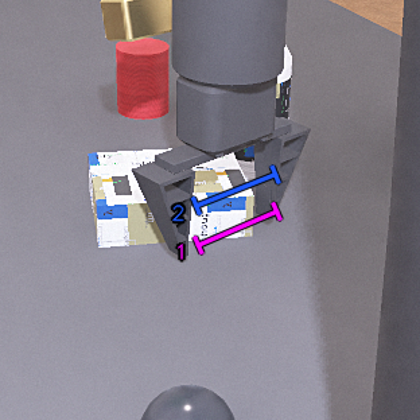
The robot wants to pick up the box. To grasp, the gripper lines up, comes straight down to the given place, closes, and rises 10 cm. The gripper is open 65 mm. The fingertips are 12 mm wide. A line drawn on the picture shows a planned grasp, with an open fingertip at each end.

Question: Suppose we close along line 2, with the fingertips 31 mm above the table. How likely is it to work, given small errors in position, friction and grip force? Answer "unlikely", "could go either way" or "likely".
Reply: unlikely
